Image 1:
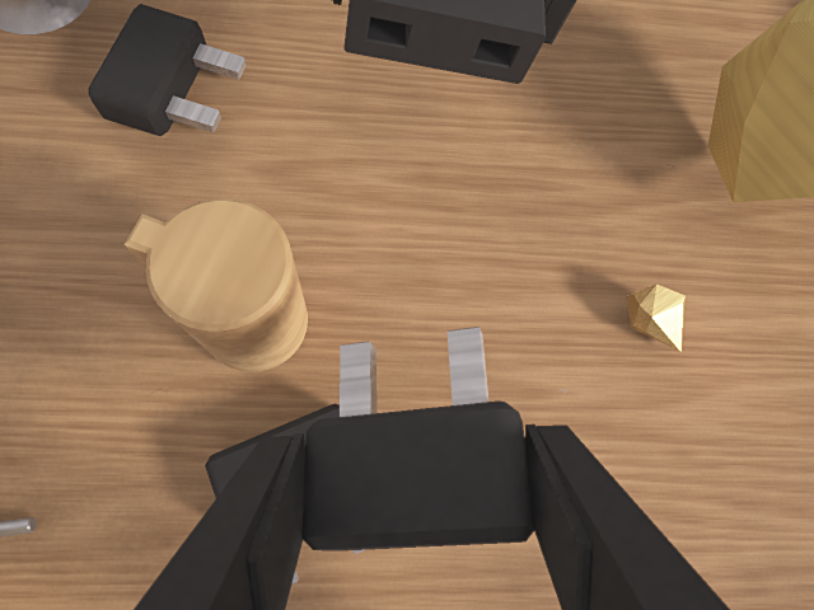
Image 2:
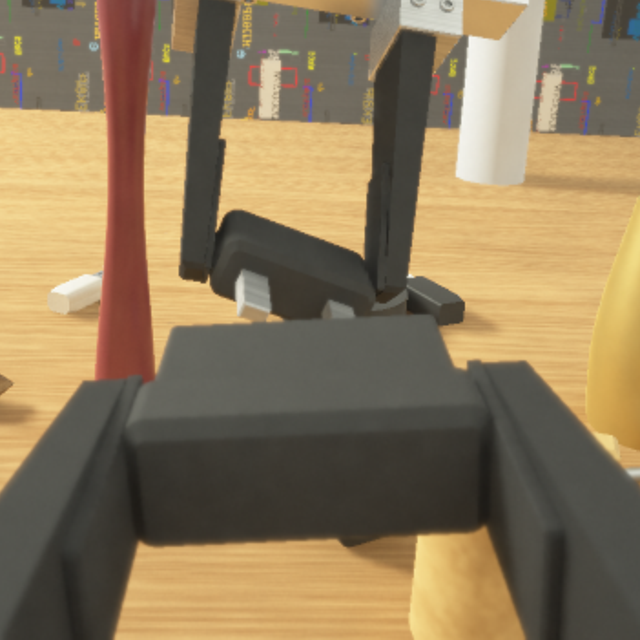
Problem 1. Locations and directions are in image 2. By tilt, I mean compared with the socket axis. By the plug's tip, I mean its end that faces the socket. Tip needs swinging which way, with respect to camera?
Toward the camera.

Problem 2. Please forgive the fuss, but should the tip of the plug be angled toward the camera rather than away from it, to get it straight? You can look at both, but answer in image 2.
Yes

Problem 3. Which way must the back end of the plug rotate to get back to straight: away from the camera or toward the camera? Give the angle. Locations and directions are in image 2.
Away from the camera, 6°

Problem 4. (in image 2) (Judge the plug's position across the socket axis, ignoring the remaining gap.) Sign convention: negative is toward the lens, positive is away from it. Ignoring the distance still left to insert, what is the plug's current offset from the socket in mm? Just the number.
20.5

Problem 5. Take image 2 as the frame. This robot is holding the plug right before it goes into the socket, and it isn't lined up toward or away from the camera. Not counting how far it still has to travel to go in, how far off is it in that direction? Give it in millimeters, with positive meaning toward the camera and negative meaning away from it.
-20.5 mm

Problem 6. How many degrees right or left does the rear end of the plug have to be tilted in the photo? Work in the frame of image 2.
4° right.

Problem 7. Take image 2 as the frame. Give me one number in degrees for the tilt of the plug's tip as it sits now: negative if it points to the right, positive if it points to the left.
-4°
